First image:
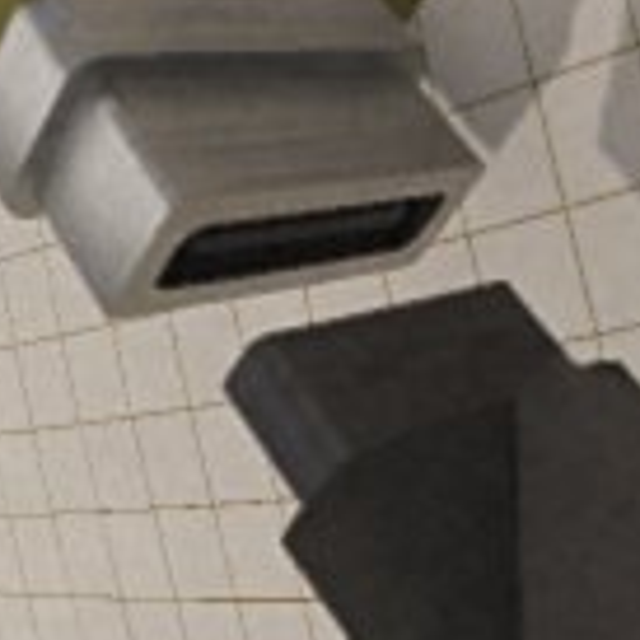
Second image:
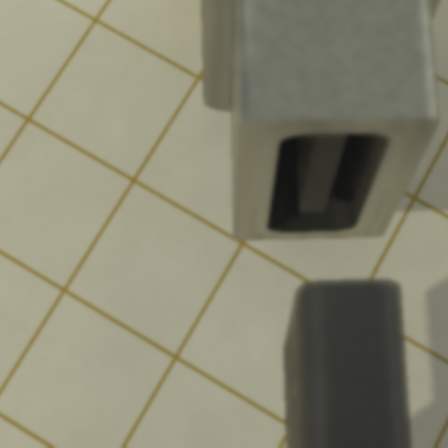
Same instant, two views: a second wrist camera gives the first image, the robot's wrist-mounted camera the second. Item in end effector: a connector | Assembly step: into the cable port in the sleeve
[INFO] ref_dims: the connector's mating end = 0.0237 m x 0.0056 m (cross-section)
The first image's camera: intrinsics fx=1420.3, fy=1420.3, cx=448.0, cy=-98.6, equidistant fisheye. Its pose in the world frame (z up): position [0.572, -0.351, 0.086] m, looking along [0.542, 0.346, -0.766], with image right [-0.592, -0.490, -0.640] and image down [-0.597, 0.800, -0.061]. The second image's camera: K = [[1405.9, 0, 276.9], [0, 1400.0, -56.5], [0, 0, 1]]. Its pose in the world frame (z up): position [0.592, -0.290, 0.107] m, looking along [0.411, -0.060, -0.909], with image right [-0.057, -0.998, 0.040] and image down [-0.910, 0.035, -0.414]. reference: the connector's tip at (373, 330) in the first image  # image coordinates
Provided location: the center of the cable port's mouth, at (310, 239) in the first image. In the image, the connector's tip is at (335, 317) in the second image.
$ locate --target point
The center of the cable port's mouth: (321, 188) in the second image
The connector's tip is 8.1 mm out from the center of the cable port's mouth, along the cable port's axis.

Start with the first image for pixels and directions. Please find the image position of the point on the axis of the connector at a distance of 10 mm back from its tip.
(467, 453)
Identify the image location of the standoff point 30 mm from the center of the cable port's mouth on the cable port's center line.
(593, 605)
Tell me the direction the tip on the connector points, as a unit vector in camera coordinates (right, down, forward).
[-0.58, -0.62, 0.53]
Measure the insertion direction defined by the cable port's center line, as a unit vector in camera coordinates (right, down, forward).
[-0.58, -0.62, 0.53]
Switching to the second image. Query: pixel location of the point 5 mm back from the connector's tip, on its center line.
(339, 404)
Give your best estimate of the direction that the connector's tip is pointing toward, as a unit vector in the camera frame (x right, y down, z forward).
[-0.03, -0.91, 0.41]
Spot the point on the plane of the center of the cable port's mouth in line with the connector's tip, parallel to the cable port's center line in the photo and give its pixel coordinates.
(328, 184)
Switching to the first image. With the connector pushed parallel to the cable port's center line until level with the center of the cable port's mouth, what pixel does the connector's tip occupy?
(304, 236)
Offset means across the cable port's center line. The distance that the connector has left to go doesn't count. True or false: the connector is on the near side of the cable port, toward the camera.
True
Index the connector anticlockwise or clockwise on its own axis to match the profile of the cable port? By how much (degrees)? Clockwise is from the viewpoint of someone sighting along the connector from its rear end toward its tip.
Clockwise, 1°
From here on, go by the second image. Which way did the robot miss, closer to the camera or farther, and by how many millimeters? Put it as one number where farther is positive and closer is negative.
-1 mm
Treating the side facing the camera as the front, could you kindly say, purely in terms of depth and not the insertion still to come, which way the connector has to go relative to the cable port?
Toward the back
